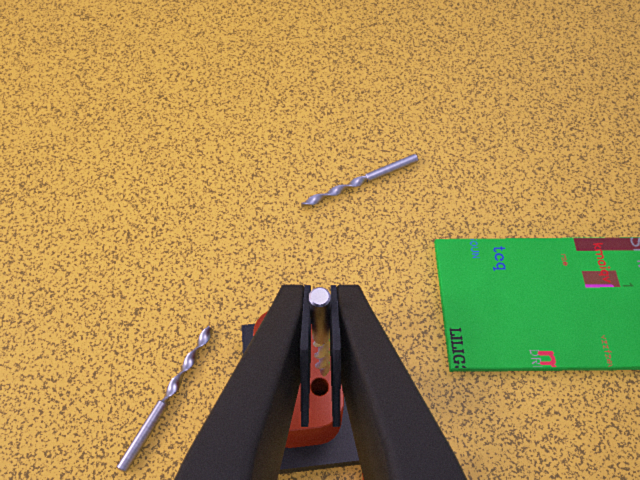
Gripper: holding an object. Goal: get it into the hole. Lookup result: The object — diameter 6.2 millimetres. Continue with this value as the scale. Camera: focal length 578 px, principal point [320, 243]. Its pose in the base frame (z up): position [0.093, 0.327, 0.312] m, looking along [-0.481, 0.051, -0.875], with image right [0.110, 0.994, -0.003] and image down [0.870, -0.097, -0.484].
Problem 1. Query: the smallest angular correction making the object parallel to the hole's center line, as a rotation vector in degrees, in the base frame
[-1, -3, 0]

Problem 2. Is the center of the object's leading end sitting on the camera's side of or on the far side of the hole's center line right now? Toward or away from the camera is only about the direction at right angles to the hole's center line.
far side

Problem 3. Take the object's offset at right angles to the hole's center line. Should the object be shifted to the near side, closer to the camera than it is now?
Yes

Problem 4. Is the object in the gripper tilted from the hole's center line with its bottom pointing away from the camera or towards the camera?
away

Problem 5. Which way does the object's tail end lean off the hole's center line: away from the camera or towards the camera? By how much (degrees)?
towards, 3 degrees

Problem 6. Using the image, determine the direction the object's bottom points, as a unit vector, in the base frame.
[-0.05, 0.02, -1.00]

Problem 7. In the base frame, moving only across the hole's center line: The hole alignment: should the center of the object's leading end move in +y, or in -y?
-y

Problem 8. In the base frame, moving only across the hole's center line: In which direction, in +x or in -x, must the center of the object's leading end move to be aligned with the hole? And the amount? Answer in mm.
+x, 1.2 mm

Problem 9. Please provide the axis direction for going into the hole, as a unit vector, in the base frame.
[0.00, 0.00, -1.00]
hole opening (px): [319, 386]
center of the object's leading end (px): [322, 369]
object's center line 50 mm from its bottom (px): [321, 332]
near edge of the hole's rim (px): [319, 395]
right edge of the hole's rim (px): [328, 386]
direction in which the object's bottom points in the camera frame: [0.01, 0.44, 0.90]
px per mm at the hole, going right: 2.2
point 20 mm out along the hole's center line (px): [319, 373]
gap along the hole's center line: 21.5 mm
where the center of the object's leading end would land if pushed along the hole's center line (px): [322, 383]
